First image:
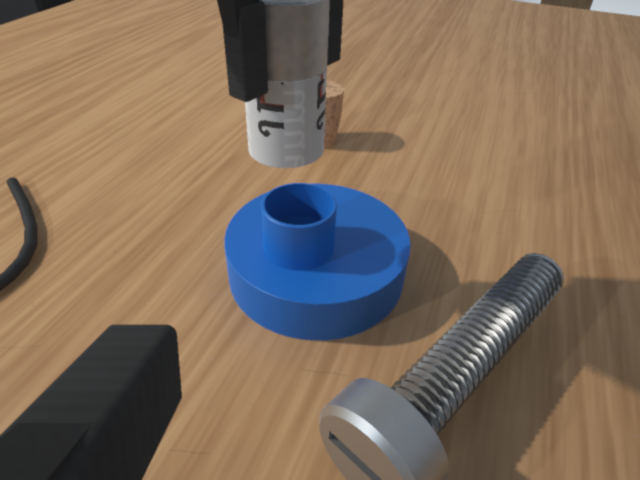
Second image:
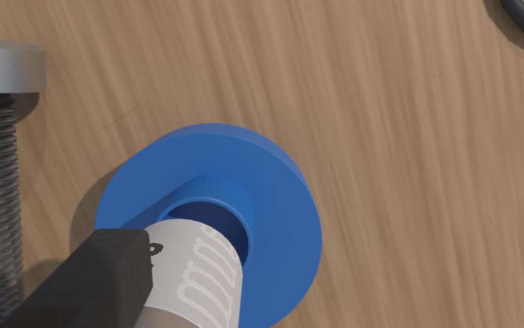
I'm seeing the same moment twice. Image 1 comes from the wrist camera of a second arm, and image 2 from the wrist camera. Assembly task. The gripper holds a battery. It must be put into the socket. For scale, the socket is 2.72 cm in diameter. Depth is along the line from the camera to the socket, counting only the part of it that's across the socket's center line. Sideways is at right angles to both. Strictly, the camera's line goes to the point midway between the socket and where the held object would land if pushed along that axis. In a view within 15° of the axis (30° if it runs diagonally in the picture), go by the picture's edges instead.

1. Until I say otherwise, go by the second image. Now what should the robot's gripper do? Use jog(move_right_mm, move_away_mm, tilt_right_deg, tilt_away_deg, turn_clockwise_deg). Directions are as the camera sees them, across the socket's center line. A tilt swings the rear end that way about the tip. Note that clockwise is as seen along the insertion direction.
jog(2.1, 6.4, 0, 0, 0)
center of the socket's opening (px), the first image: (299, 203)
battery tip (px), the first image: (286, 149)
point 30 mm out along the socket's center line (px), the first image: (299, 134)
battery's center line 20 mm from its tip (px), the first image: (285, 93)
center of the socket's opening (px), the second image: (201, 245)
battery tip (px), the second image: (182, 274)
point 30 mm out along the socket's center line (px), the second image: (179, 310)
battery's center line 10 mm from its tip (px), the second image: (171, 302)
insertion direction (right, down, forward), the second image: [0.00, -0.25, 0.97]
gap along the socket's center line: 26.9 mm
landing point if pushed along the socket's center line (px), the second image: (201, 224)
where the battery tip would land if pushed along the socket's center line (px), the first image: (287, 211)
